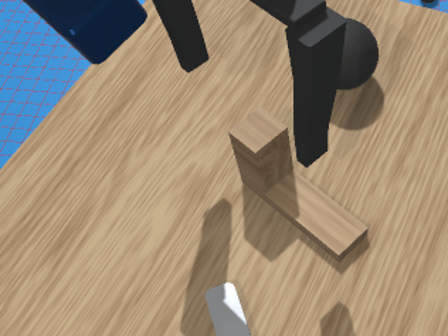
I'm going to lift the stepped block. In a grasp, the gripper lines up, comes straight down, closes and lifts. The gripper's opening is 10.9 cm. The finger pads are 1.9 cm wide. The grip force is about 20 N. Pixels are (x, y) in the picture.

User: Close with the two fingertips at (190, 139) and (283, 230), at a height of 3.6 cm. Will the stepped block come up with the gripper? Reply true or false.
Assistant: false
